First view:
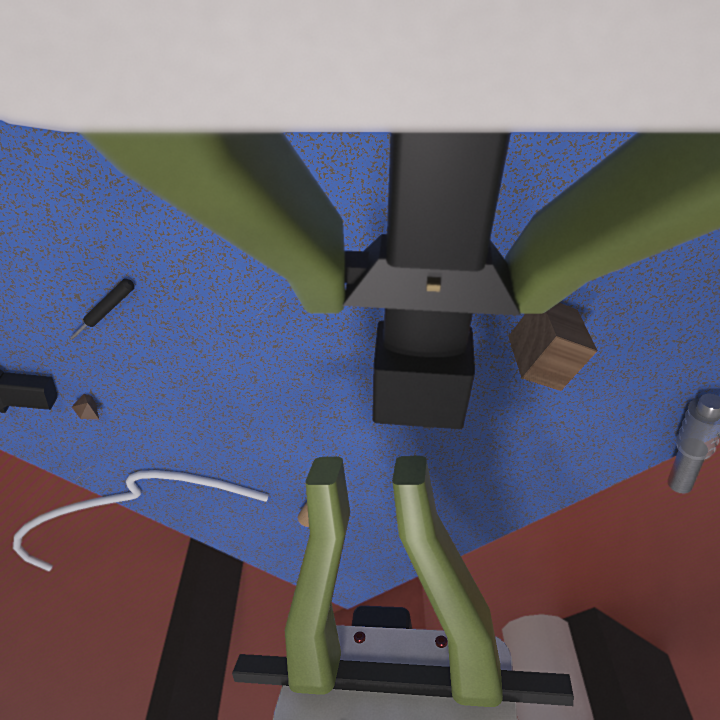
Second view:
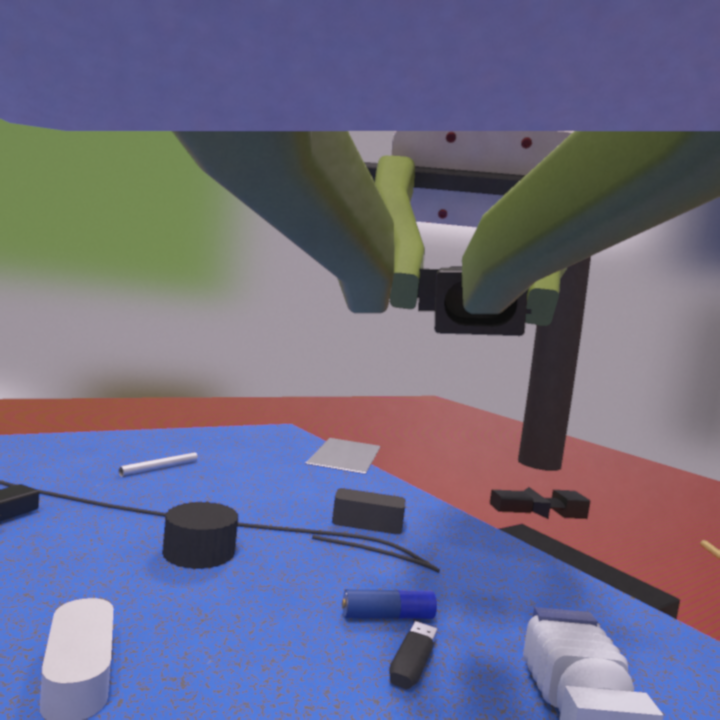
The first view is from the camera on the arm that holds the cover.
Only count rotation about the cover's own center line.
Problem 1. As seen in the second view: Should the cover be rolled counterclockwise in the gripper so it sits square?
No

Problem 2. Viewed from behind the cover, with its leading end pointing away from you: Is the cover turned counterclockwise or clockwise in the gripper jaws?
Clockwise

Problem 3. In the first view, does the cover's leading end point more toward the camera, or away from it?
Away

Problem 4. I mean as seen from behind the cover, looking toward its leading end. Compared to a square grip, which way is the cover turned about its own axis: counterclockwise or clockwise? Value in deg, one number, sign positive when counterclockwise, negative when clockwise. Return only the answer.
-5

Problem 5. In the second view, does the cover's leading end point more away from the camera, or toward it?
Toward
